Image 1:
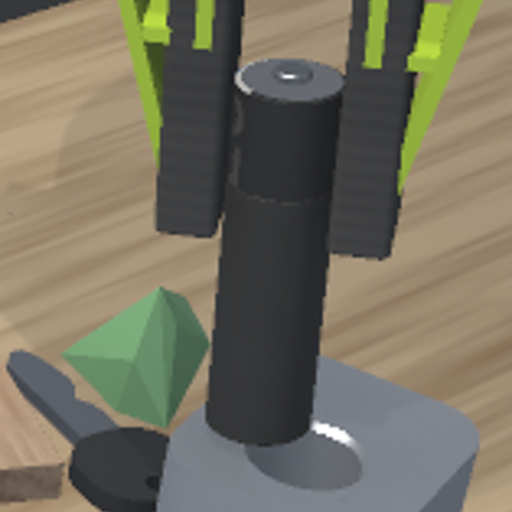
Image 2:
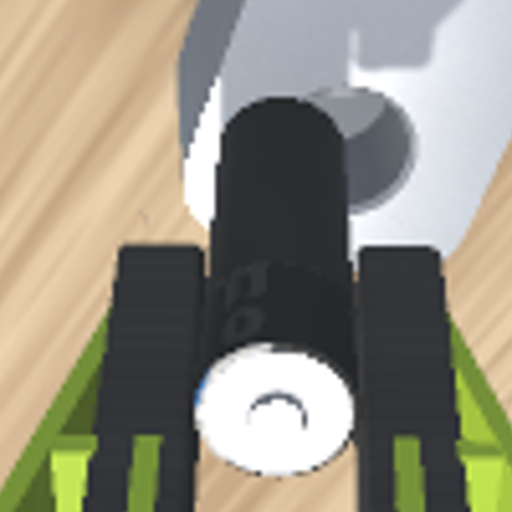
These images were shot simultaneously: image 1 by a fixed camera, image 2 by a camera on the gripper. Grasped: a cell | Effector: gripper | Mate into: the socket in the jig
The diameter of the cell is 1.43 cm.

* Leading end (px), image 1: (257,421)
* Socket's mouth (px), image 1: (306,454)
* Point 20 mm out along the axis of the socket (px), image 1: (334,328)
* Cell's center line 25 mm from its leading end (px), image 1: (274,255)
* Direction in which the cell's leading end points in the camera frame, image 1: [-0.01, 0.84, 0.55]
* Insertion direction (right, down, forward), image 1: [-0.09, 0.80, 0.59]
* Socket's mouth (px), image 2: (344,152)
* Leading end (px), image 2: (281,153)
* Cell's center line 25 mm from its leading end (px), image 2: (279,266)
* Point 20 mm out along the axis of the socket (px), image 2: (366,244)
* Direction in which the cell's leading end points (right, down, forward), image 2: [-0.01, -0.55, 0.83]
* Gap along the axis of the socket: 0.25 cm
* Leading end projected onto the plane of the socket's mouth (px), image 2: (279,142)
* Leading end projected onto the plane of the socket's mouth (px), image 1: (254,436)
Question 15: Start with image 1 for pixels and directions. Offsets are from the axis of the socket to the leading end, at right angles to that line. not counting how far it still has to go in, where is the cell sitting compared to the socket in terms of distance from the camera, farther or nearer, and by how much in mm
farther, 1.7 mm
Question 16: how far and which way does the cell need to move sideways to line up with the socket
7.4 mm right
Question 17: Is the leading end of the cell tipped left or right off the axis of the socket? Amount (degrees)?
5° right
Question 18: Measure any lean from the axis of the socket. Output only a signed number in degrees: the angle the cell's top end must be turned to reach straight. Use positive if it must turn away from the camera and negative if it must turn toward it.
-2
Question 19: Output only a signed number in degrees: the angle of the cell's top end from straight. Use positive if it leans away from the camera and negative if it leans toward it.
2
